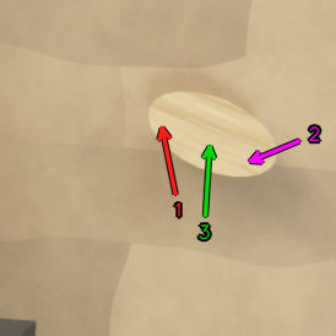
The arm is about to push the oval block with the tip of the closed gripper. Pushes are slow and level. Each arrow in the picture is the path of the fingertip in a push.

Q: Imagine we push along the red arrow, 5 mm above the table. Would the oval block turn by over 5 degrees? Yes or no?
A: Yes
